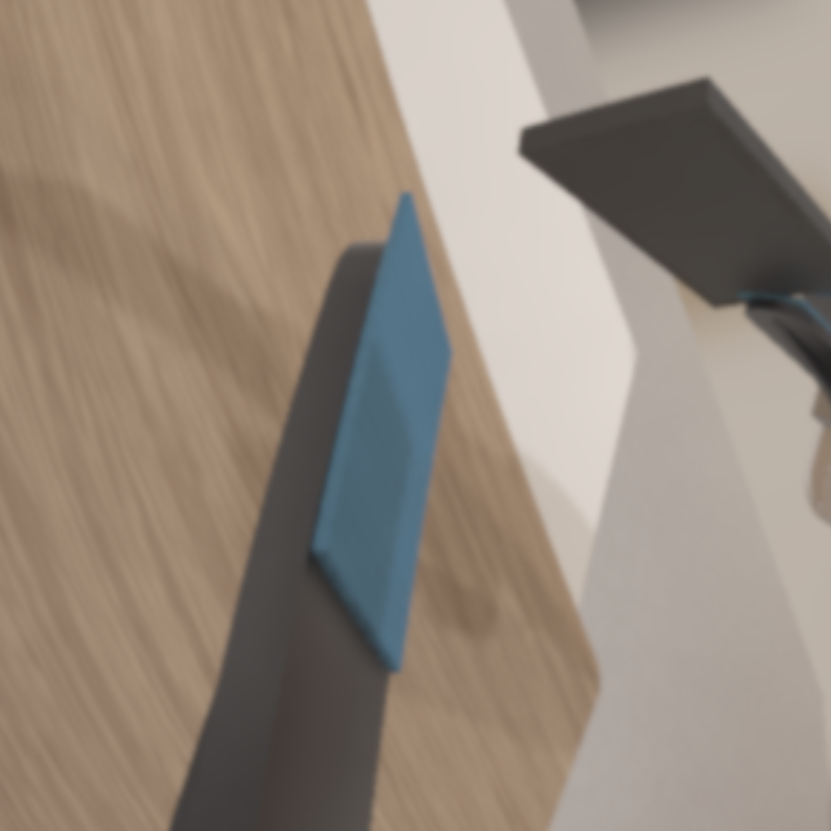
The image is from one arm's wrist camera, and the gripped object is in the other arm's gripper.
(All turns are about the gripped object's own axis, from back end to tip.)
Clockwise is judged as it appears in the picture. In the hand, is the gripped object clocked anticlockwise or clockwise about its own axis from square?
Anticlockwise
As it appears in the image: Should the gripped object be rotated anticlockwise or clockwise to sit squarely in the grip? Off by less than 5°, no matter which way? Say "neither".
Clockwise
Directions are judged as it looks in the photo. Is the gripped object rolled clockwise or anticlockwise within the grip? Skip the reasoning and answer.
Anticlockwise
